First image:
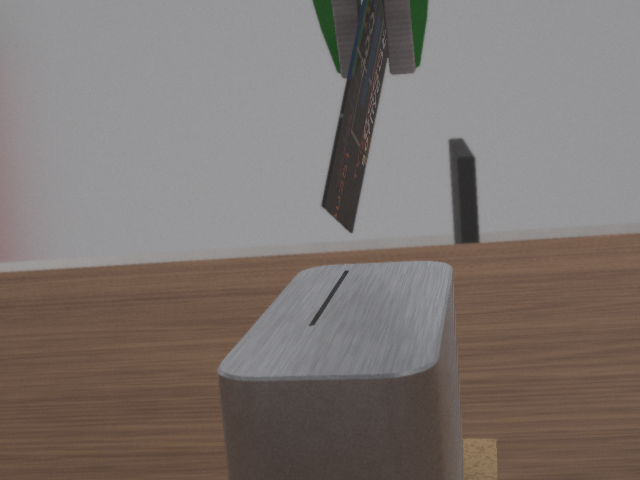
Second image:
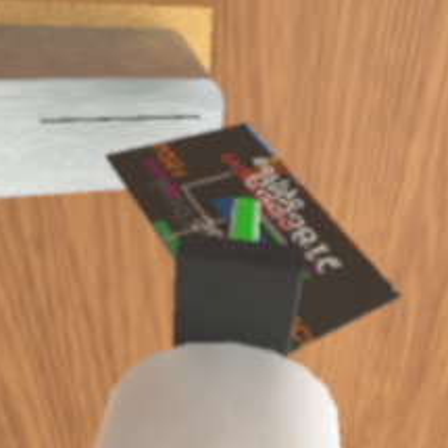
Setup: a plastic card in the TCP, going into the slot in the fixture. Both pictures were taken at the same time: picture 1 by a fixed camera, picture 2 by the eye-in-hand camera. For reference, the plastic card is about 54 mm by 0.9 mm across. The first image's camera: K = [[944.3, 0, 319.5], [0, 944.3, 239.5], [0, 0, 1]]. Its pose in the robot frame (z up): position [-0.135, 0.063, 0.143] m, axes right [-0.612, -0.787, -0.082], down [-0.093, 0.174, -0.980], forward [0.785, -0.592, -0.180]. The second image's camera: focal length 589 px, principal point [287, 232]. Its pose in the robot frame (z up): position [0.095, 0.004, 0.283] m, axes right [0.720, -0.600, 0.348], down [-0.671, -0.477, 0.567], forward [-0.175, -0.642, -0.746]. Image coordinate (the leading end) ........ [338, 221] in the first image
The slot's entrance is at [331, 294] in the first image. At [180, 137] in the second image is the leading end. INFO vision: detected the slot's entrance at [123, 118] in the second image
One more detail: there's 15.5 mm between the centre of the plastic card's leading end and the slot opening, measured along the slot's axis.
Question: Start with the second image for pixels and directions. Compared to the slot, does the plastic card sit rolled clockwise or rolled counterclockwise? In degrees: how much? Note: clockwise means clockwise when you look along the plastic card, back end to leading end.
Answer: 0°
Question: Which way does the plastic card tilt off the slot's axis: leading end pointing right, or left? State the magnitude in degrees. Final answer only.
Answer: Left, 12°
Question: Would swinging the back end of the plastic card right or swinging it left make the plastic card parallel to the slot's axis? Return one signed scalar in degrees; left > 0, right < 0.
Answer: 12
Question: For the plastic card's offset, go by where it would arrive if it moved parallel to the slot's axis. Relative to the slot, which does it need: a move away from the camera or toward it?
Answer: toward
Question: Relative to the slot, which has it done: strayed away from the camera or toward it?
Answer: away
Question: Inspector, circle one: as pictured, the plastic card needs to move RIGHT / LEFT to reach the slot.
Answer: Left
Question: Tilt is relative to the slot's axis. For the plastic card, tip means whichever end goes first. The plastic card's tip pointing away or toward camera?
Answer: toward
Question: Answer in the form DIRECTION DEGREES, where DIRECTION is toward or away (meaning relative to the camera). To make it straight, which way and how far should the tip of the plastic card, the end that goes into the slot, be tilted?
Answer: away 19
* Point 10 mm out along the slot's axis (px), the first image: [328, 255]
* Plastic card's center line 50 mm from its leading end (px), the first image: [375, 36]
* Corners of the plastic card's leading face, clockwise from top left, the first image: [321, 207], [325, 207], [352, 233], [349, 232]
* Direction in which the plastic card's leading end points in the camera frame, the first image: [-0.20, 0.98, -0.08]
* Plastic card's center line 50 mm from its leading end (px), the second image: [261, 240]
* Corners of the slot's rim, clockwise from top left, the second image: [42, 119], [197, 115], [197, 118], [42, 122]
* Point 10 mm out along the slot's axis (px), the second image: [127, 131]
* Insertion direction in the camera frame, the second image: [-0.35, -0.57, 0.75]
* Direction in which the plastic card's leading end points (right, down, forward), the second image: [-0.57, -0.68, 0.46]
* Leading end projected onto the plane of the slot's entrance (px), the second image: [171, 118]
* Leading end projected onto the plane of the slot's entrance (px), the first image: [343, 279]
